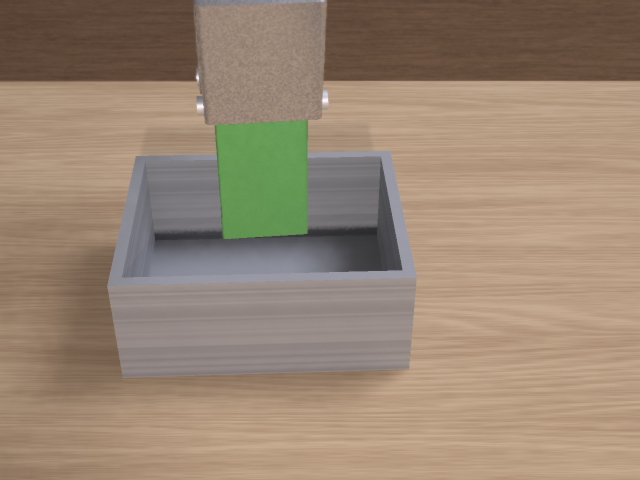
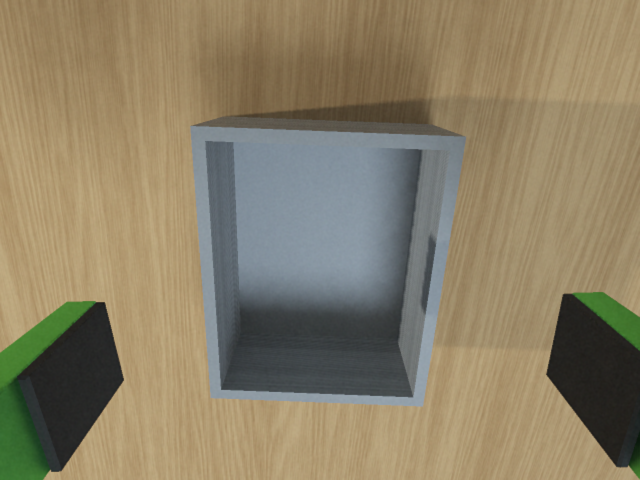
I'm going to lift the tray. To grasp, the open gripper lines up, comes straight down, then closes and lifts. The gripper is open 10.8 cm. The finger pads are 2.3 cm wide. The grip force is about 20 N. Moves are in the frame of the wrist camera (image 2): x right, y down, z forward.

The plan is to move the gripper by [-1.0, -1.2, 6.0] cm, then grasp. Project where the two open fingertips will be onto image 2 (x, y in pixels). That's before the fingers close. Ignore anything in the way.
[165, 274] and [438, 269]

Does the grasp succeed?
Yes

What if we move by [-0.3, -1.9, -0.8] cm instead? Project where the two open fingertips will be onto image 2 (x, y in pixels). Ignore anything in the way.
[82, 268] and [559, 259]
